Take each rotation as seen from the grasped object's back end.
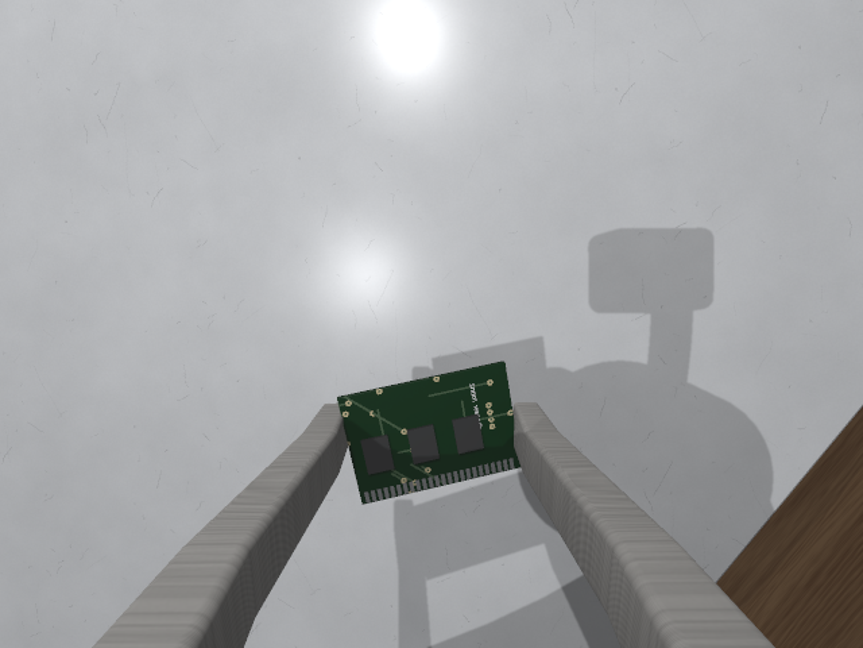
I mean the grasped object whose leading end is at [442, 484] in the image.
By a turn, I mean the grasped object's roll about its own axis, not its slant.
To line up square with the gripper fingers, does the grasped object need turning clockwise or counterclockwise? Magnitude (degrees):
Clockwise, 7°
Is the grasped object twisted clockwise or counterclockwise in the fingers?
Counterclockwise
